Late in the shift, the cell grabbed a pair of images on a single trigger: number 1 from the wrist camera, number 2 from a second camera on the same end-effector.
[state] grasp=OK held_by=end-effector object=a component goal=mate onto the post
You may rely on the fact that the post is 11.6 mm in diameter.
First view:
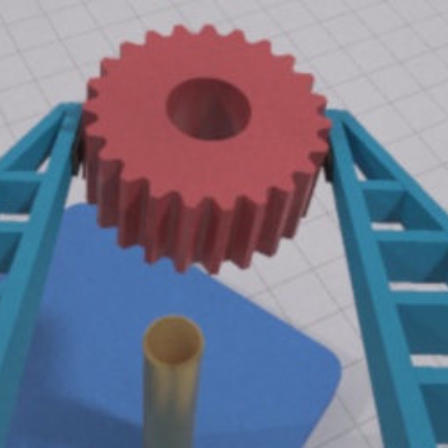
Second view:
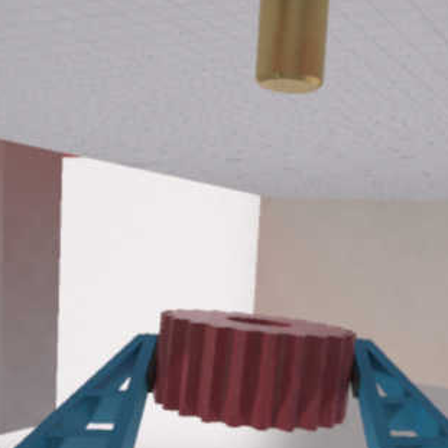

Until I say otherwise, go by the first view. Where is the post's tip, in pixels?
[173, 340]

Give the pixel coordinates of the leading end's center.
[198, 177]

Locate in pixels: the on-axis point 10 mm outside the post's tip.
[175, 313]

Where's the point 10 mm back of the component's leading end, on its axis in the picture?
[204, 136]

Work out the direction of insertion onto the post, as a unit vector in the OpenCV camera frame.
[-0.07, 0.66, 0.75]

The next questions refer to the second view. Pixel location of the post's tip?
[288, 86]

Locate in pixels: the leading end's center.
[259, 321]

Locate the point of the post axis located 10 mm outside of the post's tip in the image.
[284, 147]

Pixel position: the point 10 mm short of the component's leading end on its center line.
[253, 374]

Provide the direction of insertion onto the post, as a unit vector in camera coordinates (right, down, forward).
[0.07, -0.99, -0.13]

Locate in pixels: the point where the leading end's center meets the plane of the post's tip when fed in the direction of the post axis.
[273, 94]

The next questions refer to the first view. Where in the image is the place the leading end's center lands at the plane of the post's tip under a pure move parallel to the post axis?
[187, 308]

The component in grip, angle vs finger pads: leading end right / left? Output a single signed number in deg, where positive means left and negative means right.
5

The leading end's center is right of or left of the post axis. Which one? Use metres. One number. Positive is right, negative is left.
0.002

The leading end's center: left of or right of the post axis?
Right

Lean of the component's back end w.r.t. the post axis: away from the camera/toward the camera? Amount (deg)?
0°

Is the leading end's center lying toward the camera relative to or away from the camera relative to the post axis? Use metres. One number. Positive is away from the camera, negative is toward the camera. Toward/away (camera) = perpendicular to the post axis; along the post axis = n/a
0.007

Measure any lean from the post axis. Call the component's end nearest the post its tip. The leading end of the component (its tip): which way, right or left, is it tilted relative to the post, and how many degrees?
Left, 3°

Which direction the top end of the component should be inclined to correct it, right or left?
It should be inclined to the left.

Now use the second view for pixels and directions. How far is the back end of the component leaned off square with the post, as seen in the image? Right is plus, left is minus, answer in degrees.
-3°

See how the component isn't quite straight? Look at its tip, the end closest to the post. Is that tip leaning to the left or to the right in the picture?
Right
